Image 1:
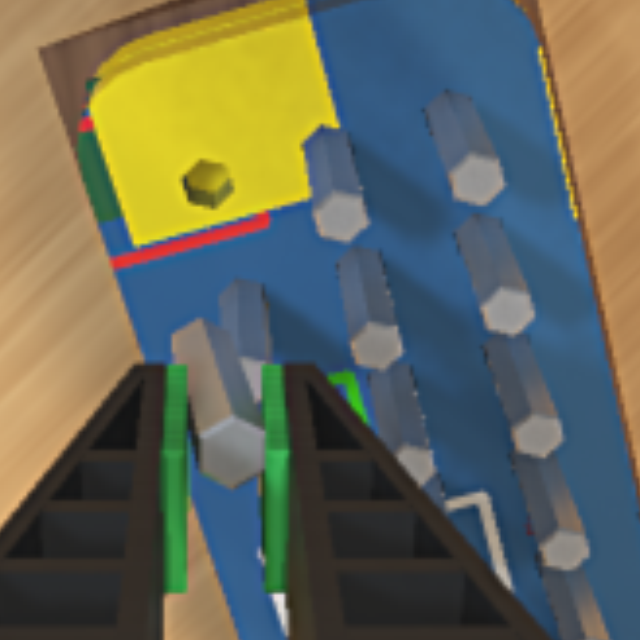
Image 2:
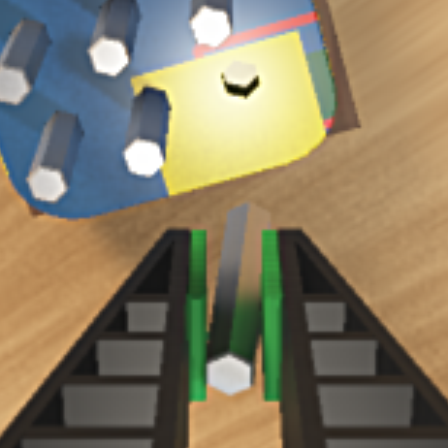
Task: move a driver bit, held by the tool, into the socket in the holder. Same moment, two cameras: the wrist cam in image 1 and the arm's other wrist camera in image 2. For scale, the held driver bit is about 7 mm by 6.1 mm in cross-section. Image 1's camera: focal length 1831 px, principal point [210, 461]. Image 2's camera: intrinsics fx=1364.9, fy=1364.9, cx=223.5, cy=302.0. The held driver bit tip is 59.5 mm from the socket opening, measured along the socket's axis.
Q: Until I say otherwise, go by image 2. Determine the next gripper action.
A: Tilt the driver bit's tail end 5.2 degrees right and 8.0 degrees to the near side, pivoting on its tip. Twist it 16.4 degrees counterclockwise, as seen from its tail end. Shift the driver bit 0.5 mm left and 1.7 mm to the near side. Then push it straight in.
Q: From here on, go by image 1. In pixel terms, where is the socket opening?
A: [207, 184]
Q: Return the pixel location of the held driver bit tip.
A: [201, 348]
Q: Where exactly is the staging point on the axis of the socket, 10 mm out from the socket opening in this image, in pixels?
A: [207, 208]
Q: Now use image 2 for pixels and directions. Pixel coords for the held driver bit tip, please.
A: [249, 220]
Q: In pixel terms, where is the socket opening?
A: [240, 79]
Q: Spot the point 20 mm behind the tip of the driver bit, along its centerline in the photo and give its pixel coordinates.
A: [238, 302]
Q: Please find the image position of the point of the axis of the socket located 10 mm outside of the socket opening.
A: [241, 97]
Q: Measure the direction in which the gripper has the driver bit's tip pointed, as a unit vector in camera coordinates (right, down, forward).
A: [0.09, -0.58, 0.81]
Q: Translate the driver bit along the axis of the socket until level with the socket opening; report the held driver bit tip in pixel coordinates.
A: [244, 88]
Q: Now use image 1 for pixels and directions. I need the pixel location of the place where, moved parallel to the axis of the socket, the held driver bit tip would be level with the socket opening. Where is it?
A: [203, 172]
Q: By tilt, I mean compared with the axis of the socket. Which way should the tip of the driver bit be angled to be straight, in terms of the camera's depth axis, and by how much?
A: Toward the camera, 8.2°
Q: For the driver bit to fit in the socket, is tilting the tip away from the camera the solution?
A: No
